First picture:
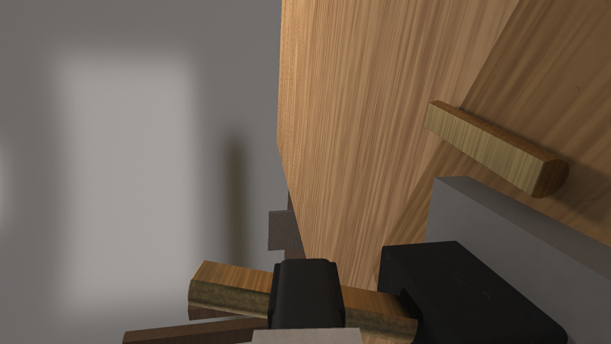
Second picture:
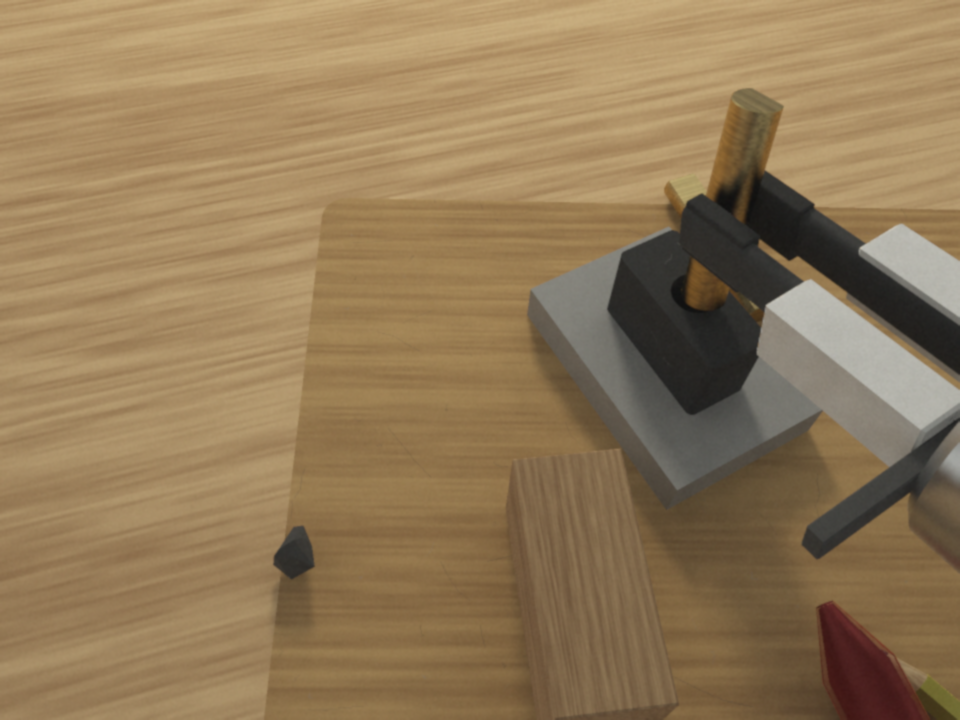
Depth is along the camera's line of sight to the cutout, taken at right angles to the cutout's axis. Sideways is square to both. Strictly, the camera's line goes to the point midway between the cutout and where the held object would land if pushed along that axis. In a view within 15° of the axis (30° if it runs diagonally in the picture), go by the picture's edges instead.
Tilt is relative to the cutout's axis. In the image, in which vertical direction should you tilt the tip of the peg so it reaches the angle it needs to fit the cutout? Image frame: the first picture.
Up
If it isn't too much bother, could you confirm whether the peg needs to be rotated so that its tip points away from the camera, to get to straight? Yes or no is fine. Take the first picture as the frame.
Yes
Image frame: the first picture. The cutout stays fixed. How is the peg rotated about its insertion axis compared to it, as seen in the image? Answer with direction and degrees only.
counterclockwise 3.9 degrees
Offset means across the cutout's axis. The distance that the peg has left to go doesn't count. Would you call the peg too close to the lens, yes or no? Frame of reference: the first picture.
Yes
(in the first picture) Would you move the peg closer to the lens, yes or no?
No
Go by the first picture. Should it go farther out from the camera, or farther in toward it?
Farther out from the camera, 3 mm.
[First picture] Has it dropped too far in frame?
Yes
